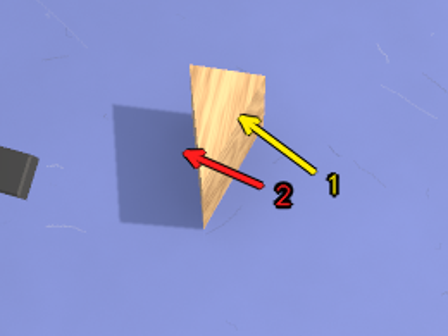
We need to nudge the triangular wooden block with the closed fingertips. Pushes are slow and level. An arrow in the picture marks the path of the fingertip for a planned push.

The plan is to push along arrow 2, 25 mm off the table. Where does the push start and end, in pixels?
From [260, 185] to [187, 153]

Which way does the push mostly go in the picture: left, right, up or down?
left

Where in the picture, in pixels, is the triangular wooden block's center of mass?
[219, 131]

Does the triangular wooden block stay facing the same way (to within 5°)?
No.
